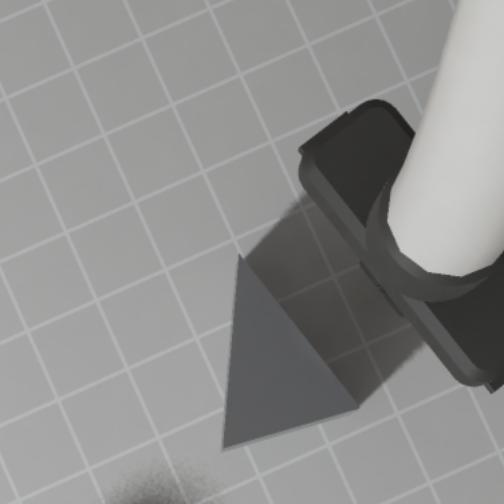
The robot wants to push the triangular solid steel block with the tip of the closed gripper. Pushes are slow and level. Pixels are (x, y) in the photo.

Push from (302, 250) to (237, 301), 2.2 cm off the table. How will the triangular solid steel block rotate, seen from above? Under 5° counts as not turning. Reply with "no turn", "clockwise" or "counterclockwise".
counterclockwise
